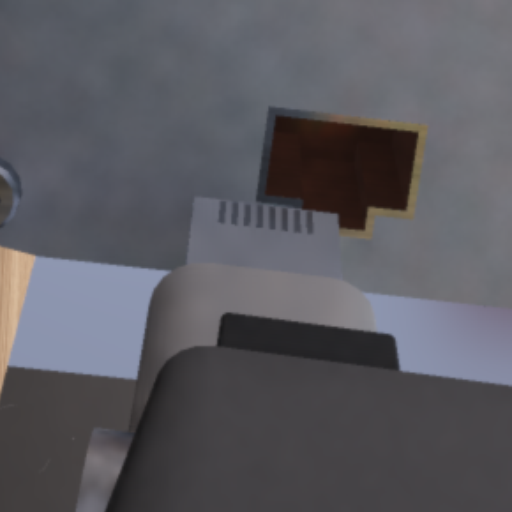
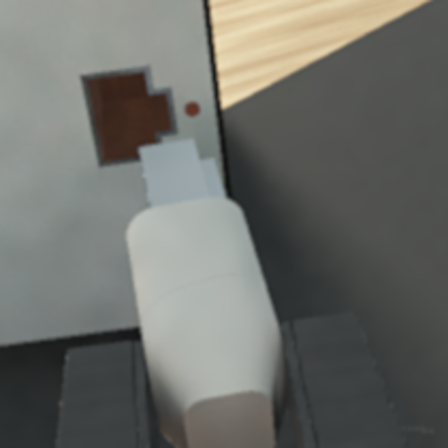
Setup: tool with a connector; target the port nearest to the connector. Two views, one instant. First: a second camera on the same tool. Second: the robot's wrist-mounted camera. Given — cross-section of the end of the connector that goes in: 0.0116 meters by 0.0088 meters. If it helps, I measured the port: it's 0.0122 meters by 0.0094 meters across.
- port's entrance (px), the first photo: (341, 163)
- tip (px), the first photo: (260, 240)
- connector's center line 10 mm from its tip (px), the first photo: (258, 308)
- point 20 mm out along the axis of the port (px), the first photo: (355, 271)
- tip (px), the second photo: (171, 181)
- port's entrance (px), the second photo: (123, 117)
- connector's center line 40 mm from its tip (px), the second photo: (227, 420)
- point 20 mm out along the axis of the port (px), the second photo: (127, 213)
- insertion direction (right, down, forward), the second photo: [-0.08, -0.62, 0.78]
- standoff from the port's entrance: 6 mm
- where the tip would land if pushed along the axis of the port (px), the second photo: (168, 154)
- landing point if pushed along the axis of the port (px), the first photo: (261, 209)
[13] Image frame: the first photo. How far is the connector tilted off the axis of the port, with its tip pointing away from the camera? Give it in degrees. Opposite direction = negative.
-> -4
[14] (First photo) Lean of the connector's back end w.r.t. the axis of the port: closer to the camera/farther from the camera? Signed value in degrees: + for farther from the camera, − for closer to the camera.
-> 4
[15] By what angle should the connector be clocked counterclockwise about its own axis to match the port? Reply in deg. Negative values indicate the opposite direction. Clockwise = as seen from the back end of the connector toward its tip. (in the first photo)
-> 1
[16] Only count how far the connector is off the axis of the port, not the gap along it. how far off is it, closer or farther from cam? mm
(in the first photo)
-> farther, 4 mm
